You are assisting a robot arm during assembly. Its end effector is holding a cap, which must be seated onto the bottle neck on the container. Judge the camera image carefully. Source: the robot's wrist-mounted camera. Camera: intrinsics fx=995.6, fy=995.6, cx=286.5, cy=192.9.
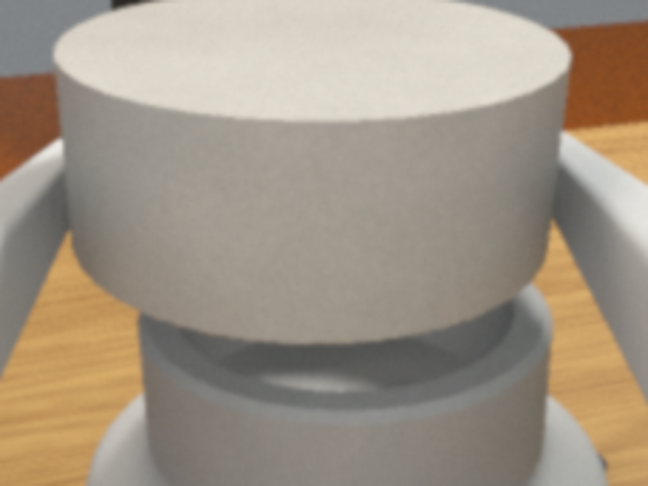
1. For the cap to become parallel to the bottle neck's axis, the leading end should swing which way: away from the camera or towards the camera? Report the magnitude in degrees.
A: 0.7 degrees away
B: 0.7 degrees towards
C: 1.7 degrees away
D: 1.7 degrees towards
D

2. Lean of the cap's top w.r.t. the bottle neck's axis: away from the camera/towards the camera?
towards

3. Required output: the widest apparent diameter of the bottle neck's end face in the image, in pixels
399

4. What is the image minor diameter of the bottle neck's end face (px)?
186

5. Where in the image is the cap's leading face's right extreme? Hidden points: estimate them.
[542, 225]

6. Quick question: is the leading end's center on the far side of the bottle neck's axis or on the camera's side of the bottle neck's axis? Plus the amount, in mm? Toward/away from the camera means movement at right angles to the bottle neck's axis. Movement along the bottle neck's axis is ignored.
0 mm

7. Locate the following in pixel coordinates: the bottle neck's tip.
[342, 299]

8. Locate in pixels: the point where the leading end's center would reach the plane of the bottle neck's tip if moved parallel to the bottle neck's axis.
[310, 301]

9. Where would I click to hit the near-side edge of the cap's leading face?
[305, 345]

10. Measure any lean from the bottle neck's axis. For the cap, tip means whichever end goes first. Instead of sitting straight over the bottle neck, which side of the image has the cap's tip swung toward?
Left

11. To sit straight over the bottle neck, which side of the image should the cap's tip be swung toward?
Right

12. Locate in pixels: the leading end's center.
[308, 222]

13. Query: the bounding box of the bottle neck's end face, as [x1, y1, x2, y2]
[145, 223, 544, 409]

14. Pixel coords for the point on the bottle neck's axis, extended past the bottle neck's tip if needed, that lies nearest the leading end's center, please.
[342, 220]
